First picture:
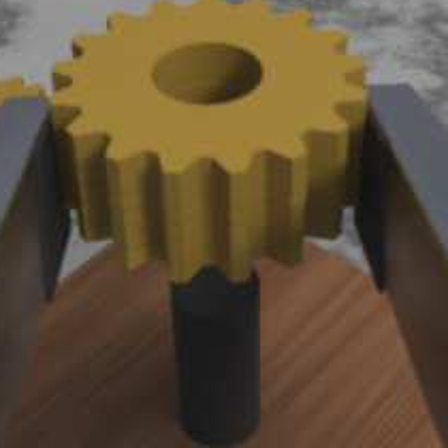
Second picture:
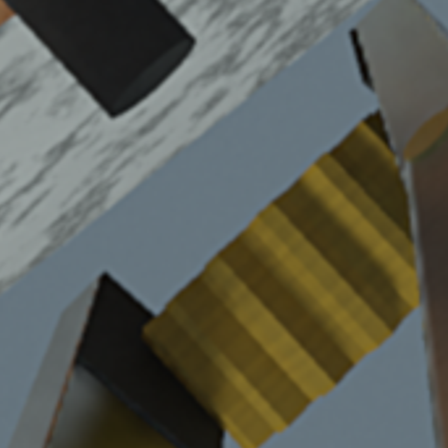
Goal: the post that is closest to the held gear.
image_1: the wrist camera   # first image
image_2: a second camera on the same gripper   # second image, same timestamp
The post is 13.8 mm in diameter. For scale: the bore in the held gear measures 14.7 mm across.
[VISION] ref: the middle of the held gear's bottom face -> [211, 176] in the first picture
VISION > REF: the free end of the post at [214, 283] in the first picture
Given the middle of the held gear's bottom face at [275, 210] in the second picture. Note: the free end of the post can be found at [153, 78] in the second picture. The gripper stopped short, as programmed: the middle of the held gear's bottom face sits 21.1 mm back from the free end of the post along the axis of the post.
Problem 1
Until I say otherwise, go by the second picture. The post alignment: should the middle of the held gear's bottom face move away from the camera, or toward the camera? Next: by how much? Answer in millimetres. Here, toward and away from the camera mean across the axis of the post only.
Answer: 0.0 mm

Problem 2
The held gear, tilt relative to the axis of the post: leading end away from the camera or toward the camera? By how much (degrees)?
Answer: 0.0°
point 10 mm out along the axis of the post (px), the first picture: [213, 234]
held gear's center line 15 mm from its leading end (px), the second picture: [365, 307]
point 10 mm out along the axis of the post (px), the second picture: [210, 140]
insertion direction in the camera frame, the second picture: [-0.68, -0.72, 0.12]
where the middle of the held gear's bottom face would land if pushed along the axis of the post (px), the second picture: [153, 78]
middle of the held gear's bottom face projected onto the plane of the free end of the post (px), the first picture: [214, 283]
